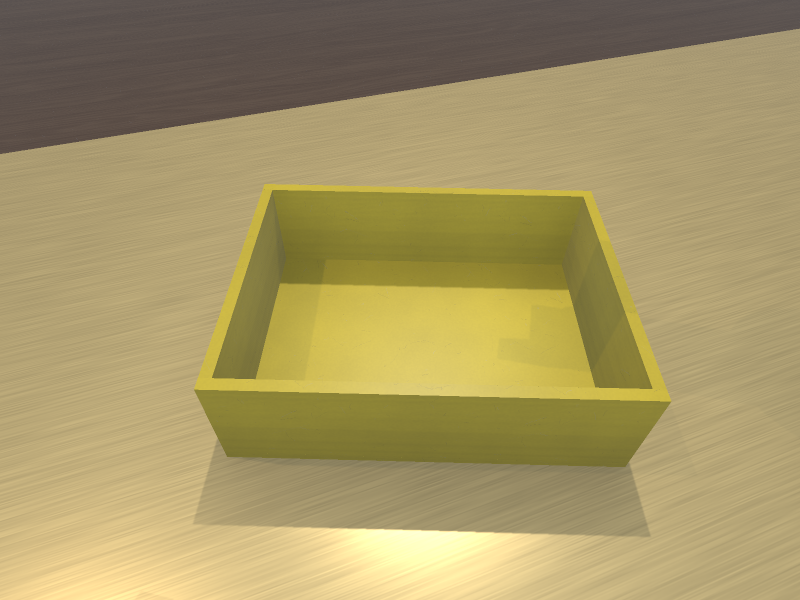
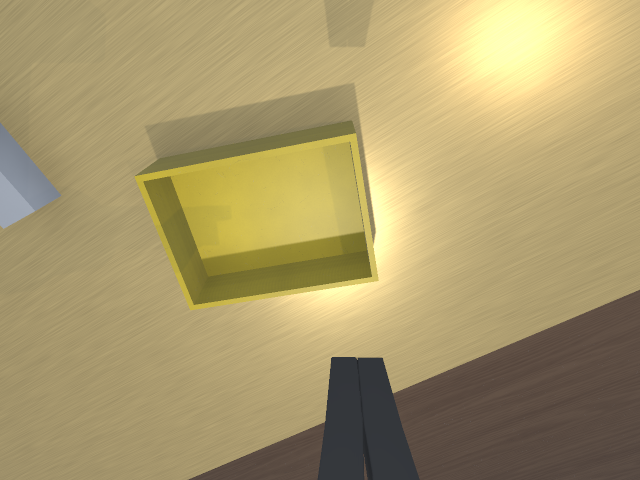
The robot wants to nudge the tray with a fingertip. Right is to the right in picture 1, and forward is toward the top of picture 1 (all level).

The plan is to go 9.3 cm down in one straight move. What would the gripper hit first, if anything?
Nothing
